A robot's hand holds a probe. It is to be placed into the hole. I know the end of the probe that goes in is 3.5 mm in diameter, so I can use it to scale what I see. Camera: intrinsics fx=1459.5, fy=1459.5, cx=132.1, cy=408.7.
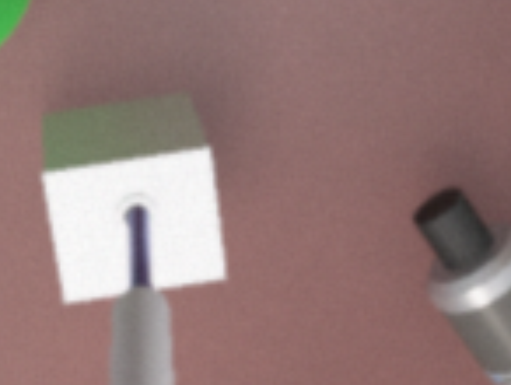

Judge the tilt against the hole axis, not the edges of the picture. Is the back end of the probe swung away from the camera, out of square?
Yes
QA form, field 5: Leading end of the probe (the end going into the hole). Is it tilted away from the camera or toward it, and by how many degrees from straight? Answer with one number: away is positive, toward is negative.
-2.4°
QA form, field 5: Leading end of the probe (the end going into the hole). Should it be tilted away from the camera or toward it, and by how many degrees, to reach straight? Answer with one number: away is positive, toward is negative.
2.4°
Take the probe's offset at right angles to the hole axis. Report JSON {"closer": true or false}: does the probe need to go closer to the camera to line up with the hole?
{"closer": false}
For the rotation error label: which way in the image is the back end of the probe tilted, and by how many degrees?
Left, 3.9°
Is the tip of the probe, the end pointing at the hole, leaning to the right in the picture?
Yes
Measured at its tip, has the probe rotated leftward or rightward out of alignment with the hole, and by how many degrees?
Rightward, 3.9°
